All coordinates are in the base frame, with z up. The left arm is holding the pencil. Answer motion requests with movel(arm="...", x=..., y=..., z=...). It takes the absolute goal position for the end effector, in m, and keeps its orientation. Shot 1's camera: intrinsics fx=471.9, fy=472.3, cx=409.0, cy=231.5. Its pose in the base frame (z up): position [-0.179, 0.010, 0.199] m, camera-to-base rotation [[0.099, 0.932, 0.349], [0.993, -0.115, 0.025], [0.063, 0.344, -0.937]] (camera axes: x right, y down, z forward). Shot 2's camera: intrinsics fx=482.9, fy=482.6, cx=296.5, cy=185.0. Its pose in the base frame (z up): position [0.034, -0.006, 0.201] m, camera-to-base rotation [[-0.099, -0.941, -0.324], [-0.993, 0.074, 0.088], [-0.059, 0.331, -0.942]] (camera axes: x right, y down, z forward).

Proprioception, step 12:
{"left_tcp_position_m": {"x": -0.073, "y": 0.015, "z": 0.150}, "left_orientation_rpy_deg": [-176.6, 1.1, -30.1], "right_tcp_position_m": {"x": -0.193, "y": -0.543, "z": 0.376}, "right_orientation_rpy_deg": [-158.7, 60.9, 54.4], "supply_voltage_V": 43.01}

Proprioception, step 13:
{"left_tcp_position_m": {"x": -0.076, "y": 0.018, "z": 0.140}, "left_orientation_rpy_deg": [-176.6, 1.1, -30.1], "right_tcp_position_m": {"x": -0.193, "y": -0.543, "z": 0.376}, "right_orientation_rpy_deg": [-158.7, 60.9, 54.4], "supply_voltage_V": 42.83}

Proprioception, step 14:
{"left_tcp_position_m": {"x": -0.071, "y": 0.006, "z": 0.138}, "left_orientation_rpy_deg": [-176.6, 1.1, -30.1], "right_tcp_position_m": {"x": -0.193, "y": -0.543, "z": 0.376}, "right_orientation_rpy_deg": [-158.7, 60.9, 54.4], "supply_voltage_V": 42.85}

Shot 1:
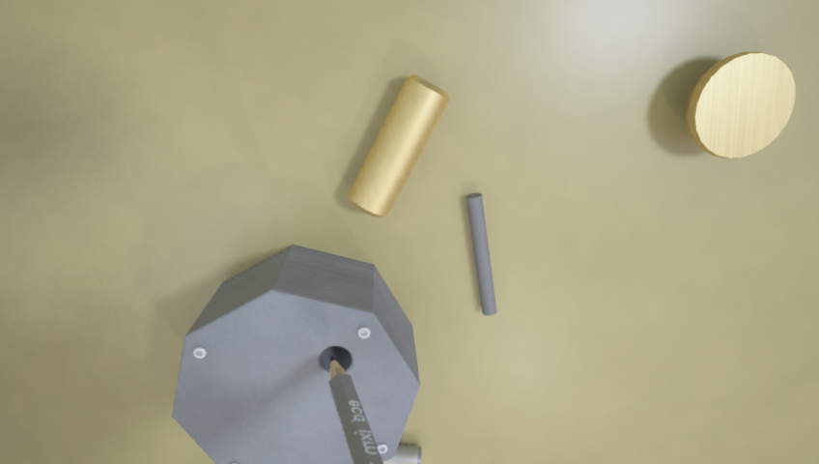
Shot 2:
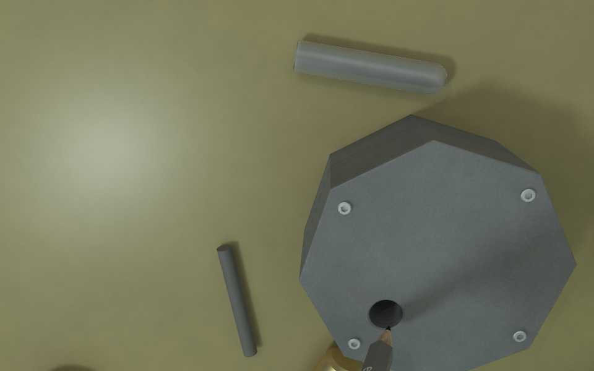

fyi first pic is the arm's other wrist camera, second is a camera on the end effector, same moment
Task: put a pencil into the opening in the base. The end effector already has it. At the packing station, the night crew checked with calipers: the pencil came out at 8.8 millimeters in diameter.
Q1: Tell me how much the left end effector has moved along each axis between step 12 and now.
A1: {"x": 0.002, "y": -0.009, "z": -0.012}
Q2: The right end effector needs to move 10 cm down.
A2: movel(arm="right", x=-0.193, y=-0.543, z=0.276)
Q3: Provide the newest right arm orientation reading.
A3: [-158.7, 60.9, 54.4]
